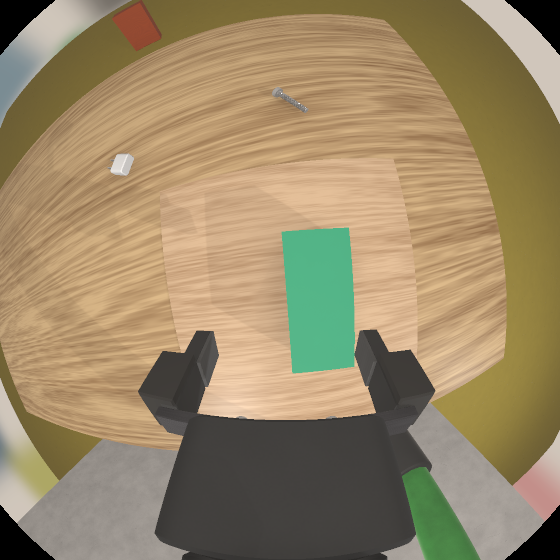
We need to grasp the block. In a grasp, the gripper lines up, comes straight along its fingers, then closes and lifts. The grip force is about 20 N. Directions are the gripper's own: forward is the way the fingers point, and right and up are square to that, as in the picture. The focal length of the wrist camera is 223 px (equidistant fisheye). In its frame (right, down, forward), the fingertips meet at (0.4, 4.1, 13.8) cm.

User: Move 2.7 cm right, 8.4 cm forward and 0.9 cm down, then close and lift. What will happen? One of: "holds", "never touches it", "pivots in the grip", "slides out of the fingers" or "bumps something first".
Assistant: holds
